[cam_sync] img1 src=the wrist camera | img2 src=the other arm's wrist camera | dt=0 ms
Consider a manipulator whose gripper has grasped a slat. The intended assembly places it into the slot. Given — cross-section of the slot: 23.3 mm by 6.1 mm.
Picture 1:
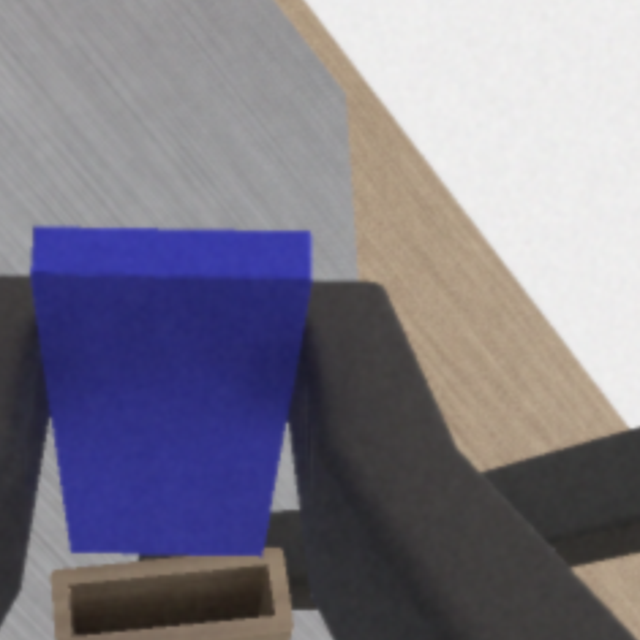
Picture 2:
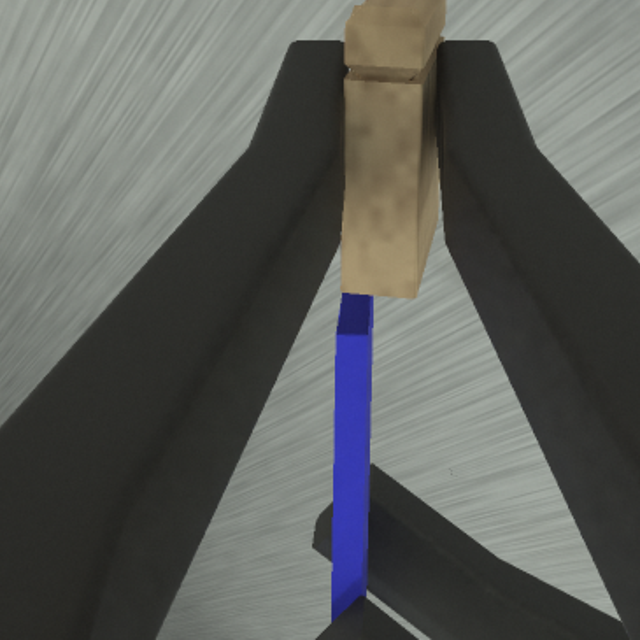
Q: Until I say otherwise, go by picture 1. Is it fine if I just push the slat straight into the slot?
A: No. Turn the slat 7.1° anticlockwise, as seen from its back end. Shift the slat 0.7 mm to the right and 5.1 mm nearer to the camera. Then guide it straight in.
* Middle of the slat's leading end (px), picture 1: [166, 537]
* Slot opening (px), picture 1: [171, 600]
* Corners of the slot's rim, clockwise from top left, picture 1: [68, 584], [268, 564], [275, 615], [72, 636]
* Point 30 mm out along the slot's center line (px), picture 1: [173, 513]
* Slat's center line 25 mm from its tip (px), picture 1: [168, 456]
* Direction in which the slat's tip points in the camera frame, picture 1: [0.00, 0.49, 0.87]
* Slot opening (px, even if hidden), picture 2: [393, 251]
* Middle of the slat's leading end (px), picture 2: [356, 296]
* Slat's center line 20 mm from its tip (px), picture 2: [353, 423]
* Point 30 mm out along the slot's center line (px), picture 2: [388, 443]
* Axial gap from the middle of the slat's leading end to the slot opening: 7.3 mm
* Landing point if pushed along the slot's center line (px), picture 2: [357, 248]
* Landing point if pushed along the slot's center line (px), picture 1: [166, 557]
